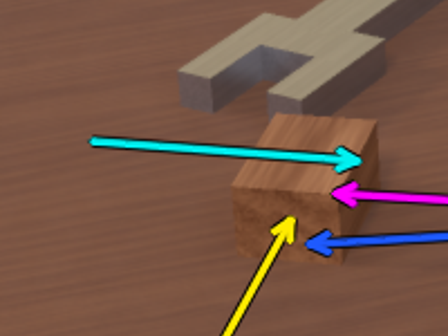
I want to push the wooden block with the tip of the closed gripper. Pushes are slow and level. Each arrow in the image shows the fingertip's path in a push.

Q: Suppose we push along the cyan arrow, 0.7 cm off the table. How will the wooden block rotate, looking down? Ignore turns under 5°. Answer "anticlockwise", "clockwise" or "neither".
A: clockwise
